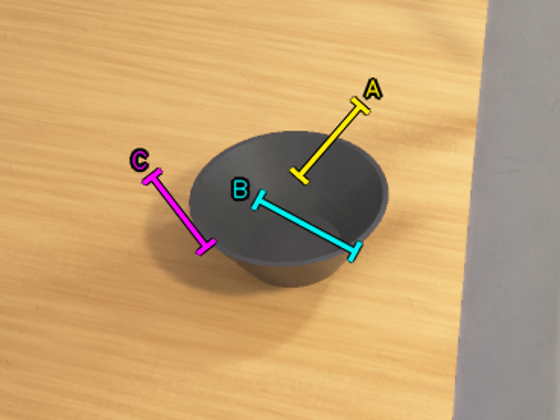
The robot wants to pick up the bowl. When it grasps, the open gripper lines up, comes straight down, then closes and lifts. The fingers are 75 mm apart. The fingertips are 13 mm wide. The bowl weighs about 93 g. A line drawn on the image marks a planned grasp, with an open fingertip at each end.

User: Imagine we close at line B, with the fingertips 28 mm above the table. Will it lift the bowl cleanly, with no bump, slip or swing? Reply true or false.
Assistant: false
